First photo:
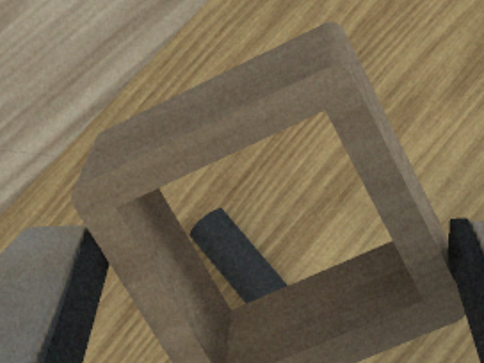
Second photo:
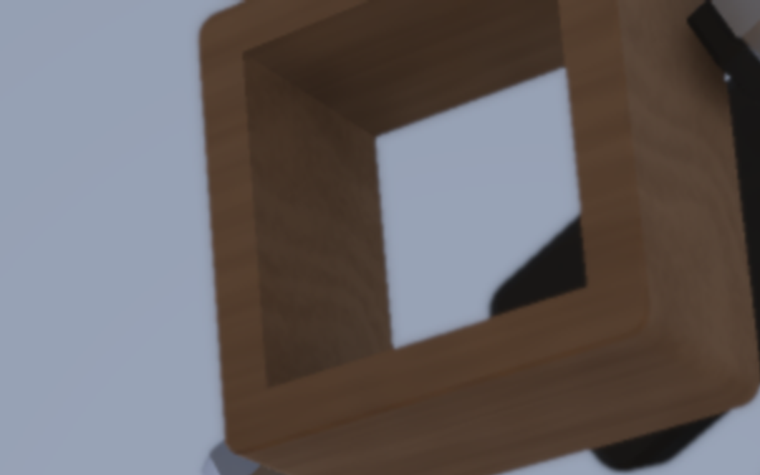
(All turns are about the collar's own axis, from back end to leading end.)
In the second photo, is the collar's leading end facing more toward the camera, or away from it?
toward

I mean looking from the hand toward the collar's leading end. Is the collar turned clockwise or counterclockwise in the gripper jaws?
counterclockwise

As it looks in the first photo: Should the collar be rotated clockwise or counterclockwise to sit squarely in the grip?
clockwise

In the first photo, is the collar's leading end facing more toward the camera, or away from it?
away

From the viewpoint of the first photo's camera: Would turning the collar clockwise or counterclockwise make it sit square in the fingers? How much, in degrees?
26 deg clockwise
